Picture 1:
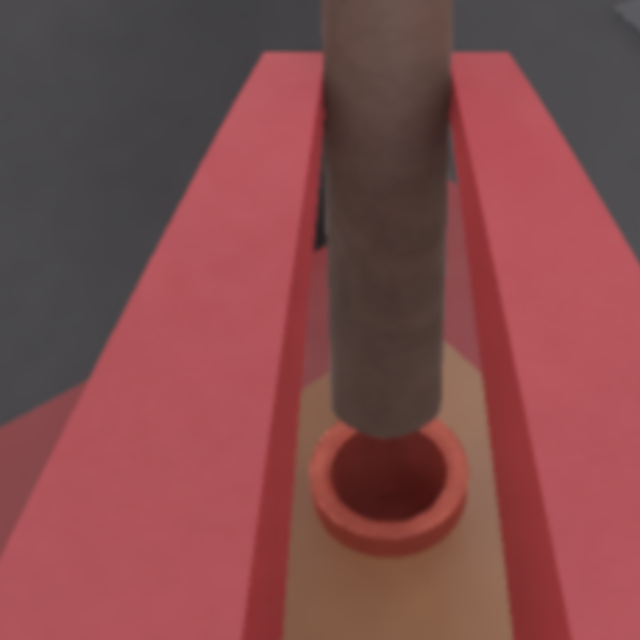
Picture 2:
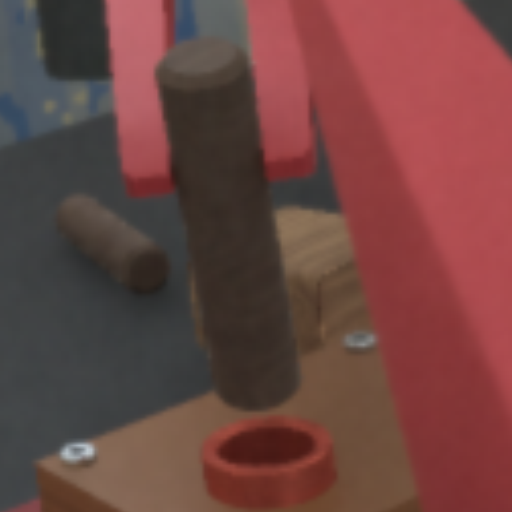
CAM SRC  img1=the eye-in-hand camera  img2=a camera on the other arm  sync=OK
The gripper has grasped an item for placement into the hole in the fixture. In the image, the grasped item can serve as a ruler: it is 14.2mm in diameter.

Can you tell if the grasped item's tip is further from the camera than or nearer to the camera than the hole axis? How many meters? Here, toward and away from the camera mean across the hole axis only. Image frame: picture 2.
0.0027 m nearer
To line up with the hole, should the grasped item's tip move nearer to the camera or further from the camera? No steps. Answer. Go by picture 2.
Further
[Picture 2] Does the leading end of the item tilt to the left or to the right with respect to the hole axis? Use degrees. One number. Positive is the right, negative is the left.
2
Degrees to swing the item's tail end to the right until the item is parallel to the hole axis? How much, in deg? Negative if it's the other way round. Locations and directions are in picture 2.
2
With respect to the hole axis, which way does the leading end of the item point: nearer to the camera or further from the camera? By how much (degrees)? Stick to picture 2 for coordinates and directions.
17° further
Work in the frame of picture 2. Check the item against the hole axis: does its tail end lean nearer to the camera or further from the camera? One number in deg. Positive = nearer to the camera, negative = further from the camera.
17
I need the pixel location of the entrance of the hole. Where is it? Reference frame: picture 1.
x=388, y=468
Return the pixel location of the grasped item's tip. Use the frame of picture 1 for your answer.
x=386, y=411
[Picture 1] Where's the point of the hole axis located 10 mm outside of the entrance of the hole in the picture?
x=386, y=428
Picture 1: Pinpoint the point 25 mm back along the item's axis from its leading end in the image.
x=386, y=246
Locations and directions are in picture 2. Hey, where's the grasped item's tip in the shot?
x=258, y=388
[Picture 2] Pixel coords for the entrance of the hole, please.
x=265, y=442
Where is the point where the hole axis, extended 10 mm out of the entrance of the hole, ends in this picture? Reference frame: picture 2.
x=258, y=383
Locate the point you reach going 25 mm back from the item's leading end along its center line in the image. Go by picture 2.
x=236, y=260
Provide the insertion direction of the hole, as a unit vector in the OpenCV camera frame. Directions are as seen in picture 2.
[0.13, 0.99, 0.08]
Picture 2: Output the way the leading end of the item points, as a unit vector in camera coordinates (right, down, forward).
[0.18, 0.91, 0.37]
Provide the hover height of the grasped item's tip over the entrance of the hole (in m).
0.0101
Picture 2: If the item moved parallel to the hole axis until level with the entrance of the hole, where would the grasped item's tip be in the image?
x=266, y=449
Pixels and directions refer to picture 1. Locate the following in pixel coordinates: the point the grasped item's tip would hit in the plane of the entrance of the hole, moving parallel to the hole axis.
x=388, y=452
